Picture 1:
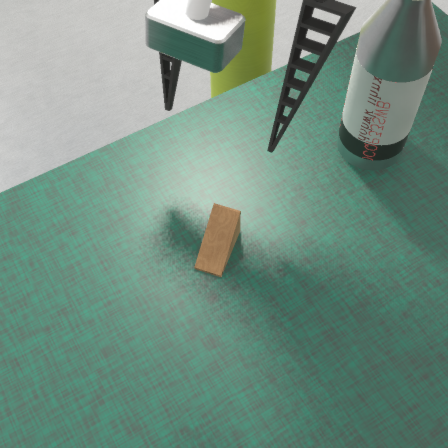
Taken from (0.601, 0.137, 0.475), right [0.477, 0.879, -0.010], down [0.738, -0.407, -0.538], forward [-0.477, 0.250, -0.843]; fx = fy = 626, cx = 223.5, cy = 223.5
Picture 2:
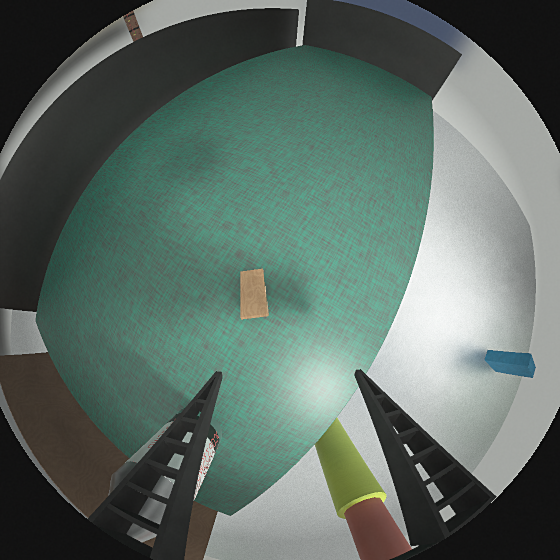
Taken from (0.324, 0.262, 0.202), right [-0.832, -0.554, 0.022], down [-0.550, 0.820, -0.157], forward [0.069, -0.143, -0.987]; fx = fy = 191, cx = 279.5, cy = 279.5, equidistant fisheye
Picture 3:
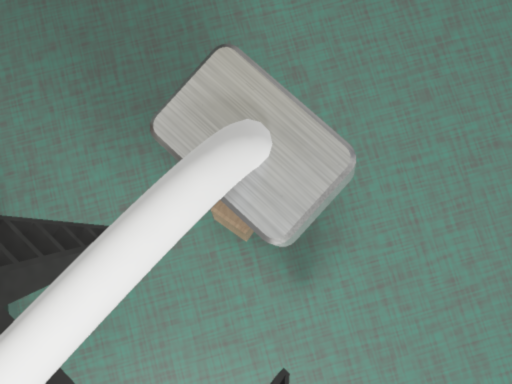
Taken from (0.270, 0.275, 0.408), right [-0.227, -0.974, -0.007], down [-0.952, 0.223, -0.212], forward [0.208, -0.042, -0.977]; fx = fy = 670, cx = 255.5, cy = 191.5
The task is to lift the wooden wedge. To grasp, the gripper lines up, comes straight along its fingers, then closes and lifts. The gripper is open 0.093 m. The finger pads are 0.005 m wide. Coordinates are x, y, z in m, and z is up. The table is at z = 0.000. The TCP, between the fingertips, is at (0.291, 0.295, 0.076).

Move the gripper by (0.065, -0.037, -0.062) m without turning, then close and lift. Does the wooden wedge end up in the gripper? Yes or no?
Yes
